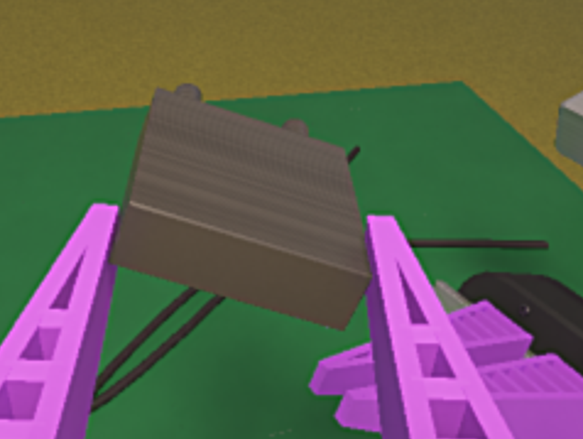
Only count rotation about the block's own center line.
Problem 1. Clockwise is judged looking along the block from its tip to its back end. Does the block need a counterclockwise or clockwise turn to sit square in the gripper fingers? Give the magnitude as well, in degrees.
Clockwise, 18°
